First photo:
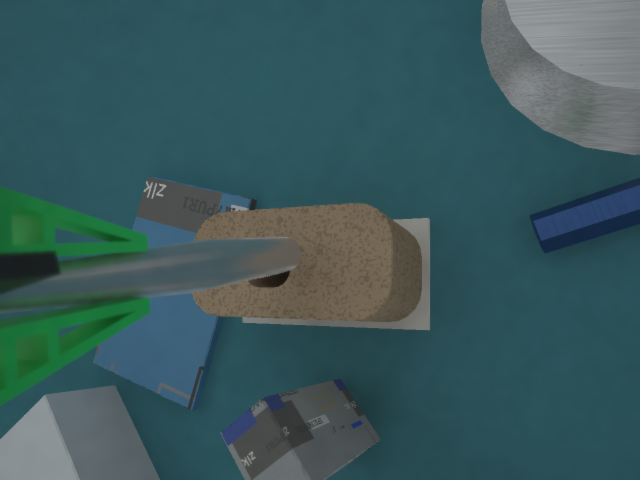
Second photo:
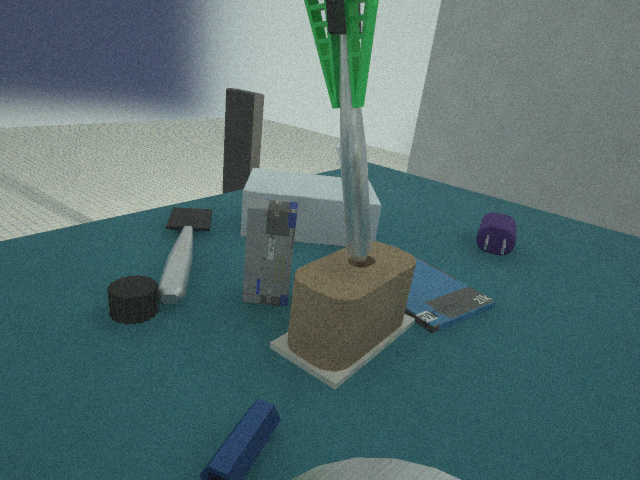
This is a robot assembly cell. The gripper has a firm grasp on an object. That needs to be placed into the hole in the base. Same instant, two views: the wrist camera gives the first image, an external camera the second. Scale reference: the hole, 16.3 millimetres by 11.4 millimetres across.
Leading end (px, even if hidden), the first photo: [282, 255]
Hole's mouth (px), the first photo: [267, 269]
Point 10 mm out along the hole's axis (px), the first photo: [250, 265]
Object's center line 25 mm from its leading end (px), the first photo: [244, 260]
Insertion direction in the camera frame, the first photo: [0.41, 0.16, 0.90]
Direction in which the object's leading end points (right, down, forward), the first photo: [0.31, -0.02, 0.95]
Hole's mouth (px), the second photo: [361, 260]
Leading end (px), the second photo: [359, 258]
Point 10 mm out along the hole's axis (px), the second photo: [365, 242]
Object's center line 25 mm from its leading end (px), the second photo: [356, 206]
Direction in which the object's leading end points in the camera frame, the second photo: [0.09, 0.93, 0.36]
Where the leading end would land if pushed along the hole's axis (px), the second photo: [358, 268]
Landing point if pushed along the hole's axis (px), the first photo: [291, 257]
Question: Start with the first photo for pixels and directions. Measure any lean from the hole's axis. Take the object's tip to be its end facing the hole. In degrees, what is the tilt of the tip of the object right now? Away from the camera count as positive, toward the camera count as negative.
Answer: +8.4°
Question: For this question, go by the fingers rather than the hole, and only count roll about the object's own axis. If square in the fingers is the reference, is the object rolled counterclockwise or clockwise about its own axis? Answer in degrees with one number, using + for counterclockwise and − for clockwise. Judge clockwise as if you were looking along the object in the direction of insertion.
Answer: 14.4
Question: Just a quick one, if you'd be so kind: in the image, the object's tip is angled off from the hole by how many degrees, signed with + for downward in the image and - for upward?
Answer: -8.8°
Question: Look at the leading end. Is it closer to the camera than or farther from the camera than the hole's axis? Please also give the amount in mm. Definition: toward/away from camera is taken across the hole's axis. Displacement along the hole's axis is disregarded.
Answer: 7.4 mm closer
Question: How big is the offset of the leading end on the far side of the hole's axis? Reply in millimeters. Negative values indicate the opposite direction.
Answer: -7.4
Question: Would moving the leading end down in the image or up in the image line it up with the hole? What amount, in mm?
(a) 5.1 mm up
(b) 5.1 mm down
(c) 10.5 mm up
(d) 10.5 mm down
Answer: b
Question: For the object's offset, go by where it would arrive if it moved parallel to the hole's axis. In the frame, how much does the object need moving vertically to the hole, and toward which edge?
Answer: 5.1 mm, toward the bottom edge
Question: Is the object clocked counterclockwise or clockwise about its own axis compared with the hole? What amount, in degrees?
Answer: 14.4° counterclockwise
